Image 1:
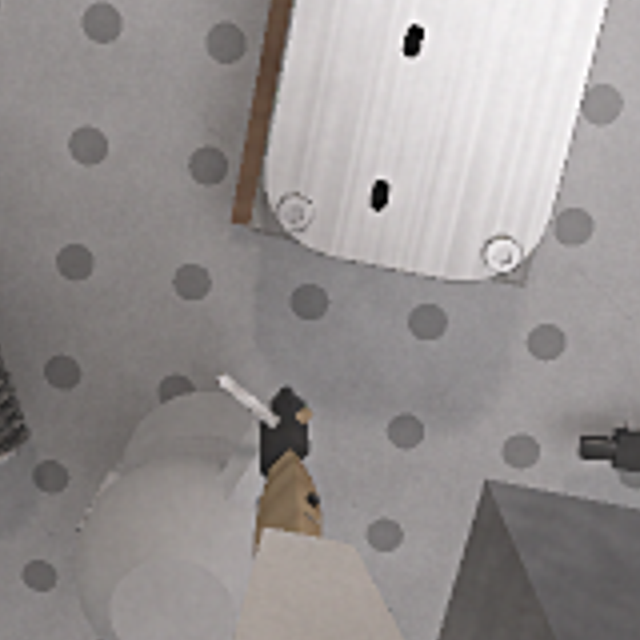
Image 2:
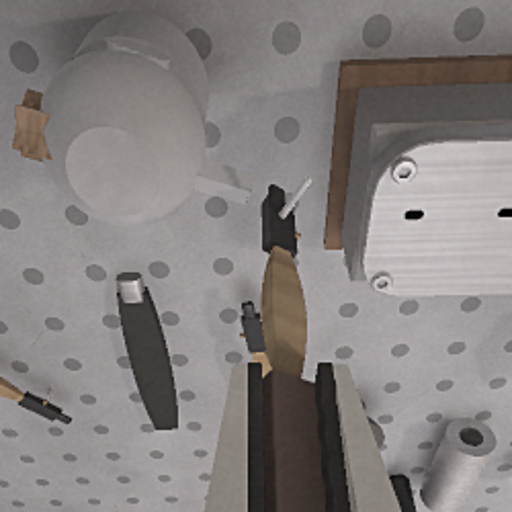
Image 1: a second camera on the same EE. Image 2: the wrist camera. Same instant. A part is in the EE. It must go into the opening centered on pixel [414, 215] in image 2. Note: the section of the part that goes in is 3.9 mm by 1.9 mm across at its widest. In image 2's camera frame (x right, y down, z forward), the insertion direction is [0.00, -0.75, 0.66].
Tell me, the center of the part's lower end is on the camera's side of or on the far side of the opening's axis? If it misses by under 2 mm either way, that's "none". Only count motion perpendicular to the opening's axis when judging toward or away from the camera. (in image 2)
Camera's side

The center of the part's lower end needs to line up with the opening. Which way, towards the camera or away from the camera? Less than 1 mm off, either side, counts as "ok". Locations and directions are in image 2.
Away

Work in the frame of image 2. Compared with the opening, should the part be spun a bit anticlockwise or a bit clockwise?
anticlockwise

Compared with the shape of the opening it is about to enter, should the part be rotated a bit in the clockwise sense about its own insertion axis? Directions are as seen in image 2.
No

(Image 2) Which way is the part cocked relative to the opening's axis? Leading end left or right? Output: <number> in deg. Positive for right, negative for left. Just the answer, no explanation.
1

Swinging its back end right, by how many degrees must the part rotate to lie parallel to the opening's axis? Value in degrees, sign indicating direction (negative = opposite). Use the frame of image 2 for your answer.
1

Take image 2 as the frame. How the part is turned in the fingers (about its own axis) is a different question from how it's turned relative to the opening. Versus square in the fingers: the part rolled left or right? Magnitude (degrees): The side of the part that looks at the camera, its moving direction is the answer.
Hard to tell from this view: somewhere between 17° right and 49° right. I'd look again from closer, or from another side.

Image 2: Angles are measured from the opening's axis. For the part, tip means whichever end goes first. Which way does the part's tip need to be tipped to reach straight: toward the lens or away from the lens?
Away from the lens, by 4°.

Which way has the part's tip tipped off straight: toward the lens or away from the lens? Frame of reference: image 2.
Toward the lens, by 4°.

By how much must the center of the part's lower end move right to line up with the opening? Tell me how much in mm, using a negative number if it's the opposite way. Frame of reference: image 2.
27

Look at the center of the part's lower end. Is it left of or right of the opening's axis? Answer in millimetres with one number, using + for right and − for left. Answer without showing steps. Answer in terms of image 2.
-27
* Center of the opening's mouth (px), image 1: (379,195)
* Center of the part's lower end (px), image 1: (281,397)
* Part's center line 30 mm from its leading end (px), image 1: (286,503)
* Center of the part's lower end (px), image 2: (276,190)
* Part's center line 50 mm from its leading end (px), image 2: (287,377)
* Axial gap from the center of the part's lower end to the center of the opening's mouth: 1 mm
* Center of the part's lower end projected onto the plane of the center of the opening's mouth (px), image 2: (276,187)
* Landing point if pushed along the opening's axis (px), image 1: (282,393)

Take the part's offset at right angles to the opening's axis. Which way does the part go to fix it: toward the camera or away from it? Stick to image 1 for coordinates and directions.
Toward the camera, 29 mm.
